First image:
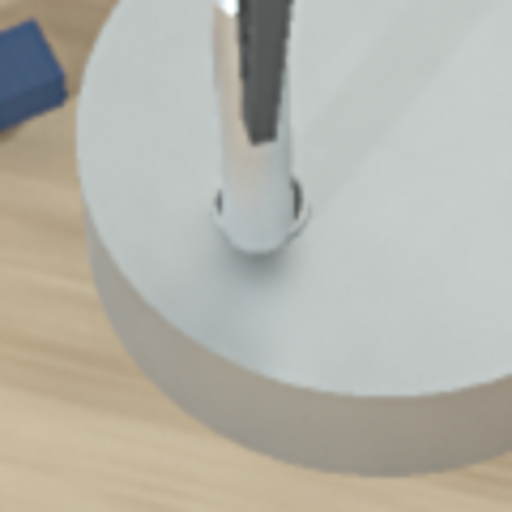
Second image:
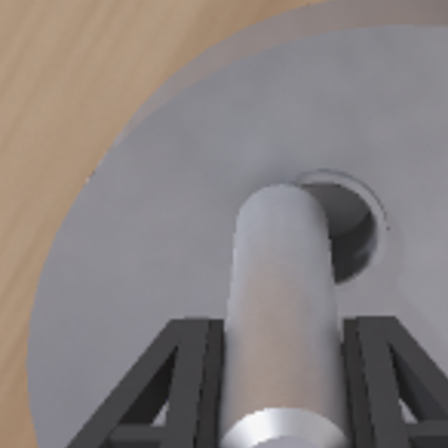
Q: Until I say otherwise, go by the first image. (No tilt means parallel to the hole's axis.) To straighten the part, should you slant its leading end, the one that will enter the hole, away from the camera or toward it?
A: away

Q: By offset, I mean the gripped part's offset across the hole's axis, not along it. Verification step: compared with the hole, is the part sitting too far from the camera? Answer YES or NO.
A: NO
